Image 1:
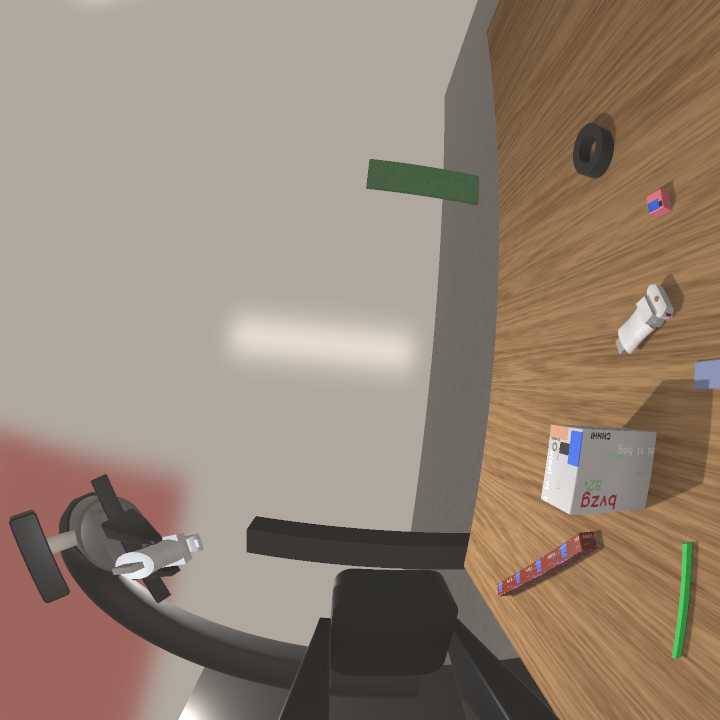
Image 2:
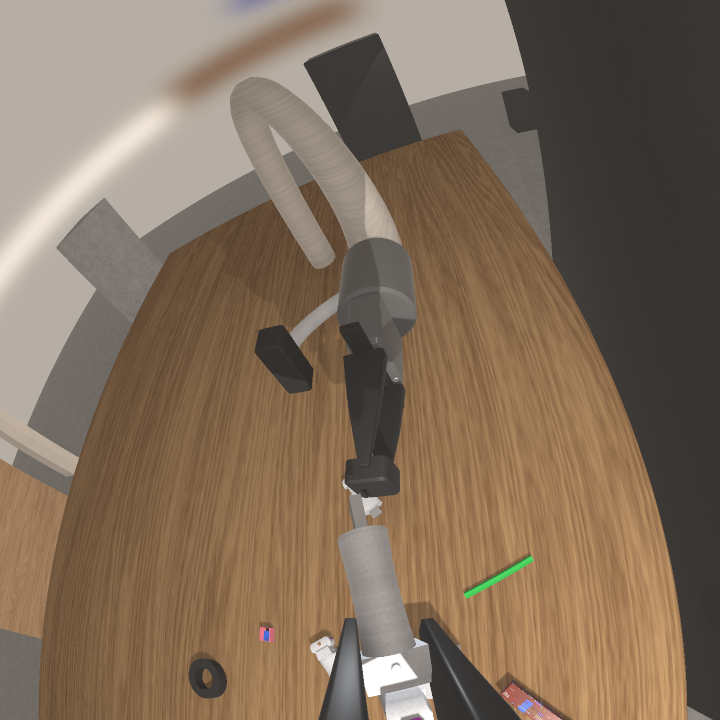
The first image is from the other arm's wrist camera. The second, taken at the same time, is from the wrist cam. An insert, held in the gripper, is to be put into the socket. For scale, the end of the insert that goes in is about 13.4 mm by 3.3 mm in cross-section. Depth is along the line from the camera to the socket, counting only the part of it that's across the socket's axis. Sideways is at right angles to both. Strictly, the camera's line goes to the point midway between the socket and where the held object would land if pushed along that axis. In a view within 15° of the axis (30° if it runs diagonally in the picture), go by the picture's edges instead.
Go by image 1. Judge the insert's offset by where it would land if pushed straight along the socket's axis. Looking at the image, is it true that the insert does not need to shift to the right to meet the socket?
No
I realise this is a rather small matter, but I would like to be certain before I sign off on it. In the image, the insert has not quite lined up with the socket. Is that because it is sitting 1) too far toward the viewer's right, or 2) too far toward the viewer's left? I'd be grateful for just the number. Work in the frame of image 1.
2
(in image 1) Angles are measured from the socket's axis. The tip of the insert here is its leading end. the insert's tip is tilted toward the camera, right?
yes
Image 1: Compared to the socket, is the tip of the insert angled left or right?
Left.
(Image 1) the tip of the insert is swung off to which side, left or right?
left
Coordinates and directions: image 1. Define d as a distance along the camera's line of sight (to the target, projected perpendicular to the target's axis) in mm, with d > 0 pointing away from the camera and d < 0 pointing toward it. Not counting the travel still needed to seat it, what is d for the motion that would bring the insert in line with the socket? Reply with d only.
-88.4
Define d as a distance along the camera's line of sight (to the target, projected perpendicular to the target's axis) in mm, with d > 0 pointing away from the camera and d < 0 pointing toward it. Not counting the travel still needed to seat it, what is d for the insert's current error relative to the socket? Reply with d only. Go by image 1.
88.4
